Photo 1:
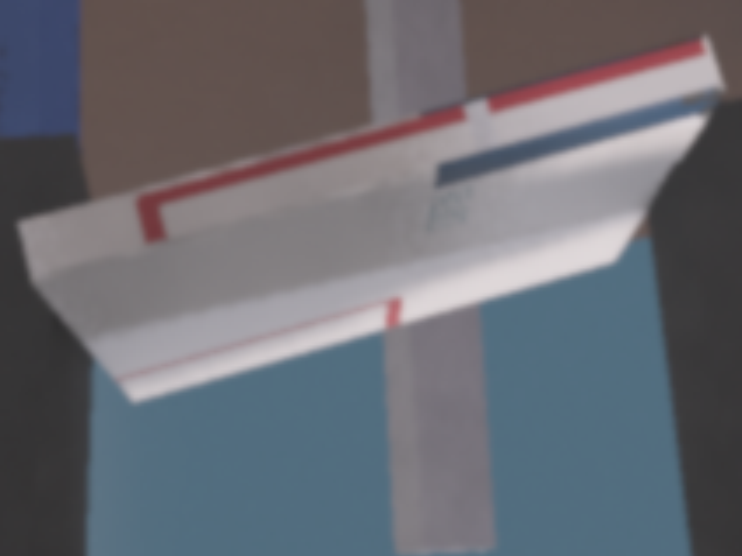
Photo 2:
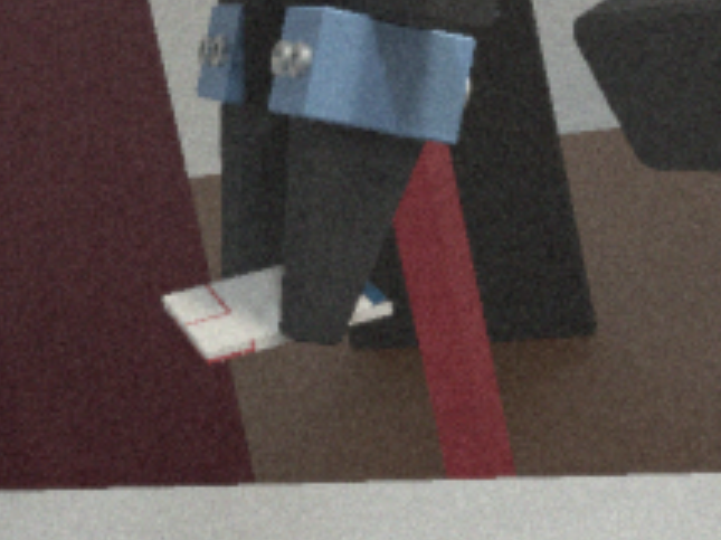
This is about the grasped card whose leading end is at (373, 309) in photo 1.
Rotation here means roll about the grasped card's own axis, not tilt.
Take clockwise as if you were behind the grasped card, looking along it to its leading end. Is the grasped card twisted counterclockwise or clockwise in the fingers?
Counterclockwise

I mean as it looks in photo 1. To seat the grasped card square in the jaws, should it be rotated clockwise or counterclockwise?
Clockwise
